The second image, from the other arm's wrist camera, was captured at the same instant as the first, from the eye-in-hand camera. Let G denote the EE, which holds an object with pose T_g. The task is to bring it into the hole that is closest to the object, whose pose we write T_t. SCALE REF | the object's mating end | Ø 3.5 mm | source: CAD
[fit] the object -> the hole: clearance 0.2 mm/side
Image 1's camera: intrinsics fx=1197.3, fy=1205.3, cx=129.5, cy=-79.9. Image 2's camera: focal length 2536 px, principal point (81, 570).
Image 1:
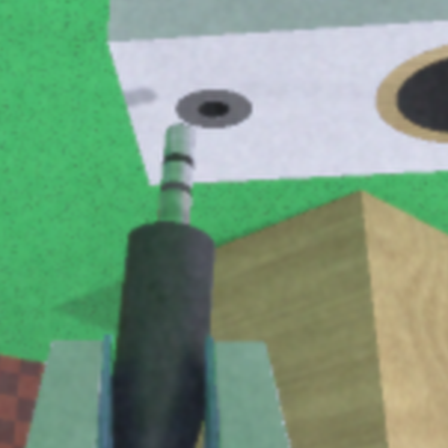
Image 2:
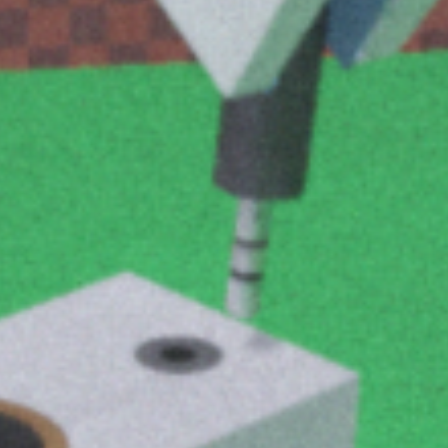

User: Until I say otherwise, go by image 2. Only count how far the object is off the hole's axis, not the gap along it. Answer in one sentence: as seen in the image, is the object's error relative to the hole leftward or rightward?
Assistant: Its error is rightward.
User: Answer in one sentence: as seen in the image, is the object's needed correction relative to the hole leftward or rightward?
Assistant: Its needed correction is leftward.
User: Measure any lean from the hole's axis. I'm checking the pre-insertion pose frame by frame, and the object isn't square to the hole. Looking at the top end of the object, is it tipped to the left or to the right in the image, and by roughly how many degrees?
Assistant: To the right, about 5°
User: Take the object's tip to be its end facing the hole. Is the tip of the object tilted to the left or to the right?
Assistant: The tip is tilted to the left.
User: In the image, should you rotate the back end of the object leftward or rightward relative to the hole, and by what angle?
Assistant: Leftward, 5°
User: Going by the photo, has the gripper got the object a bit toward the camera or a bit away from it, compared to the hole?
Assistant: A bit toward the camera, 2 mm.
